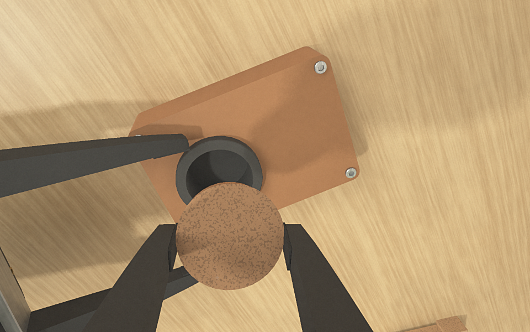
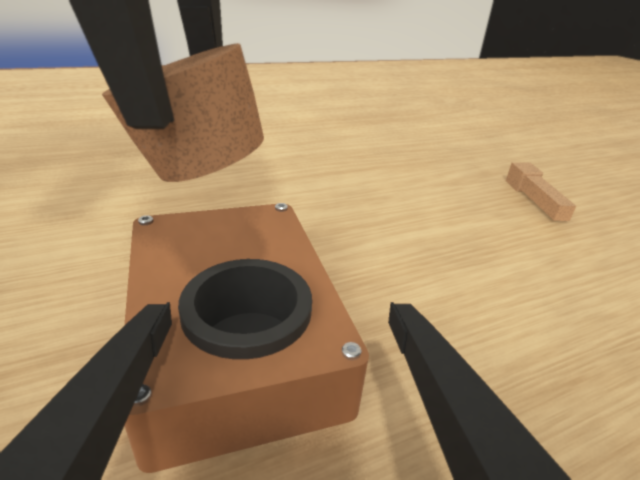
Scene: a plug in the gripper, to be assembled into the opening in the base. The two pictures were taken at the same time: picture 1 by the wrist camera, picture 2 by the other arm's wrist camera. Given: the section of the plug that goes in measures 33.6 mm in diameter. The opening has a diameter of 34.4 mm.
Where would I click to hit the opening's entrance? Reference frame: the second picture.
(246, 296)
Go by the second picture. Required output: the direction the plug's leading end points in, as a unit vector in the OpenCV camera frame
[0.28, 0.81, 0.51]
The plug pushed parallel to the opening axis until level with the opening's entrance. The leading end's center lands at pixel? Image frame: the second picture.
(223, 293)
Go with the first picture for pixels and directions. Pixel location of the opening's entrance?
(219, 180)
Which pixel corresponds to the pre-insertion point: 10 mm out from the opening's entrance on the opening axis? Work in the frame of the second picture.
(245, 273)
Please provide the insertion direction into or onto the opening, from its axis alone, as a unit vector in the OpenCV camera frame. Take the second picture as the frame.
[-0.06, 0.83, 0.55]
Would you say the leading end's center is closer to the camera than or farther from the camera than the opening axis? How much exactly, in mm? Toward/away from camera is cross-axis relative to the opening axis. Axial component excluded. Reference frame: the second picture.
2.5 mm farther
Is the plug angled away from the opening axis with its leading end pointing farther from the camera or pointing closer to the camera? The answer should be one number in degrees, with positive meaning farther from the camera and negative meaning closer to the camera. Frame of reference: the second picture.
-5
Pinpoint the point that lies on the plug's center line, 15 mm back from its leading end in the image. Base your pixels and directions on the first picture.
(229, 230)
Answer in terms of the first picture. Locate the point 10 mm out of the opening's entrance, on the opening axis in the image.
(220, 190)
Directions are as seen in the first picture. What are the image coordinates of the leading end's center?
(227, 221)
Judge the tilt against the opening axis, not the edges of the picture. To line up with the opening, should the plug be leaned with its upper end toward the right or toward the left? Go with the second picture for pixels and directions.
Its upper end should be leaned toward the right.
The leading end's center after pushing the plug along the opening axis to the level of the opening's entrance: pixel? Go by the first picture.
(220, 166)
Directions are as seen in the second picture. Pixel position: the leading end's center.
(212, 155)
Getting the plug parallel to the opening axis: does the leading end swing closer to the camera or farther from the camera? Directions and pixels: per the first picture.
closer
